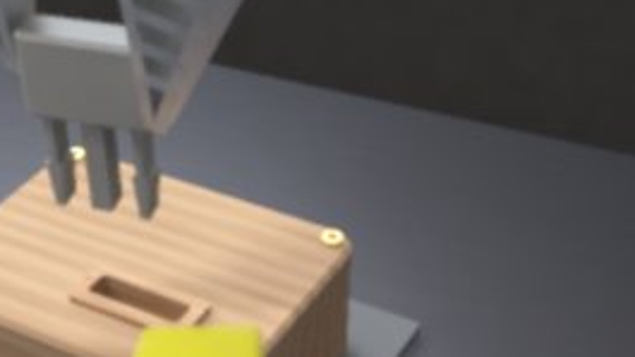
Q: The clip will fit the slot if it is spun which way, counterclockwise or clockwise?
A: clockwise
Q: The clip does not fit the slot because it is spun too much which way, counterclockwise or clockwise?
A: counterclockwise
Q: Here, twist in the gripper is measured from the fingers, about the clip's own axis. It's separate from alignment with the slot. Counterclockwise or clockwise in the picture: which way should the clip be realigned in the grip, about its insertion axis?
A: clockwise
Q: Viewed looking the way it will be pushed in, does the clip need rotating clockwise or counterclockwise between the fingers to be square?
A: clockwise
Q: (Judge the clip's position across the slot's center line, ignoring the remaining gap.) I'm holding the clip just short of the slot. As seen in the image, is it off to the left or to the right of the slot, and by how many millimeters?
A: To the left, 4 mm
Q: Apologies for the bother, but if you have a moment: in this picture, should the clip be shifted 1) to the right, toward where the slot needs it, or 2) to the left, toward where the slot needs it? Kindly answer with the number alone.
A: 1
